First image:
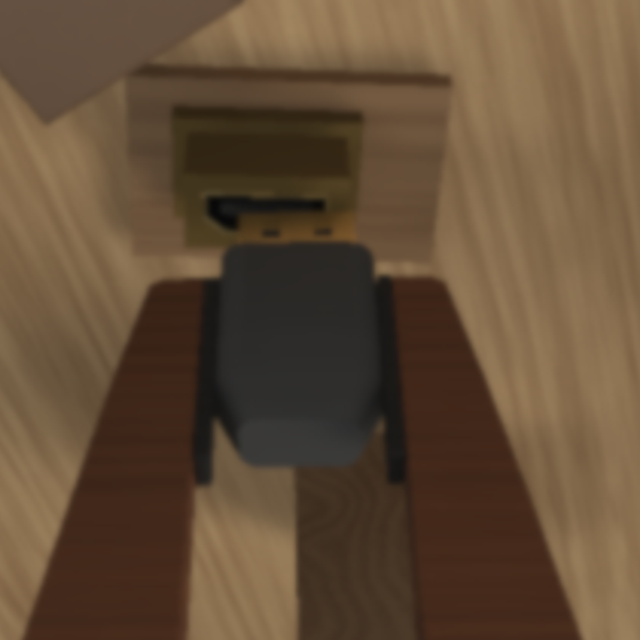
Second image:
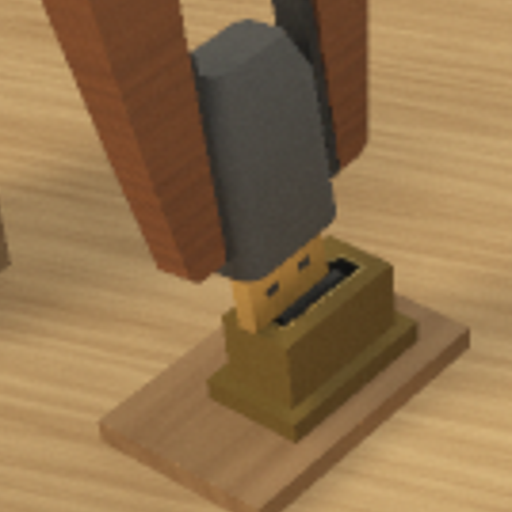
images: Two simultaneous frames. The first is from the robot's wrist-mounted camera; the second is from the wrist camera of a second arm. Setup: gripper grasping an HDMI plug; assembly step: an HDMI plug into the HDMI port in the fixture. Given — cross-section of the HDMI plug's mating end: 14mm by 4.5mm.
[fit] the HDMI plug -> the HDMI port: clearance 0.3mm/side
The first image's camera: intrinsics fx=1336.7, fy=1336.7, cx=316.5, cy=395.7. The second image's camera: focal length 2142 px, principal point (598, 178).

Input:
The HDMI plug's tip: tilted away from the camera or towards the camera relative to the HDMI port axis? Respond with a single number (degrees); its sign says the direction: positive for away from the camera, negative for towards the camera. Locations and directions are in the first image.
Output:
-5.6
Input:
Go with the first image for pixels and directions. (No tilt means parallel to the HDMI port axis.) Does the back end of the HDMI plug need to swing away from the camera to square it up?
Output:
No
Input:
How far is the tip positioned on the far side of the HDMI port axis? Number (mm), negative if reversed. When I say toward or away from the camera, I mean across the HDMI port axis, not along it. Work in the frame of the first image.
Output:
1.4
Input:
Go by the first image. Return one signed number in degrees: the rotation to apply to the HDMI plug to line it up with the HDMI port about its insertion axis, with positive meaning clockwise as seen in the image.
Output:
2.8
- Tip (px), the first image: (297, 225)
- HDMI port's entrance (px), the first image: (266, 214)
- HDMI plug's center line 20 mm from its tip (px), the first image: (298, 337)
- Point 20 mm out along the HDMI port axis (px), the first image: (264, 311)
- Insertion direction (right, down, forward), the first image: [-0.02, -0.65, 0.76]
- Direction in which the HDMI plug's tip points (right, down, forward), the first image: [-0.02, -0.72, 0.70]
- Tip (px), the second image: (279, 299)
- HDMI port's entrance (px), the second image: (308, 289)
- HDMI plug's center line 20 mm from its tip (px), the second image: (253, 165)
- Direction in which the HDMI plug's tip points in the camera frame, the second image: [0.07, 0.83, 0.55]
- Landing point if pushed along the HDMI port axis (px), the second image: (279, 301)
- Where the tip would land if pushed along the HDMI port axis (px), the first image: (297, 224)
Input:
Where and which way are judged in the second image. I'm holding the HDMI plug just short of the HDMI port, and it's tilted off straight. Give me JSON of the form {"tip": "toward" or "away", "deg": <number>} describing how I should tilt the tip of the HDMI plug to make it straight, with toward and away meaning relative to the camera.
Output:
{"tip": "away", "deg": 4.0}
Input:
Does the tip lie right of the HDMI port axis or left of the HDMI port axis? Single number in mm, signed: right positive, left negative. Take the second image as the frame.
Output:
-3.7
